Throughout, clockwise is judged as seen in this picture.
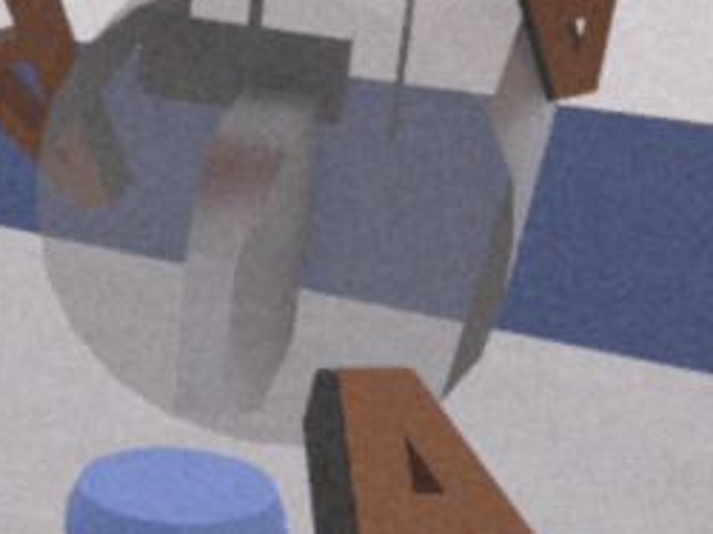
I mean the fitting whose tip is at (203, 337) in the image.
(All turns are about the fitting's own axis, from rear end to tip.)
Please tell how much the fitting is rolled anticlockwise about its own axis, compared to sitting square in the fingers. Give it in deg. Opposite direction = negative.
-24
